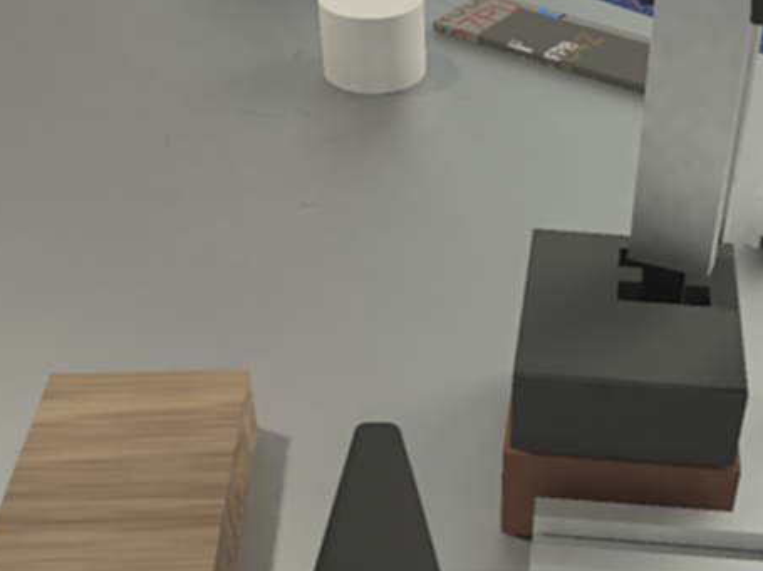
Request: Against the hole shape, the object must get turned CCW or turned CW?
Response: CCW
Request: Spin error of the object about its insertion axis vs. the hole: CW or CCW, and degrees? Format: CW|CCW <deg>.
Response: CW 17
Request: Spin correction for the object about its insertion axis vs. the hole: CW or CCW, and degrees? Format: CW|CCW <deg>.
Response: CCW 17
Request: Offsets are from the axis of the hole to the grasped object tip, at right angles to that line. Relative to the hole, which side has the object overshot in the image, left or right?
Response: Right
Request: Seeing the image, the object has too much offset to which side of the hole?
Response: The right
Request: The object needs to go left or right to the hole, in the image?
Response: Left
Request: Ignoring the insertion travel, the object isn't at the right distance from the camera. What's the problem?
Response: It's too far from the camera.
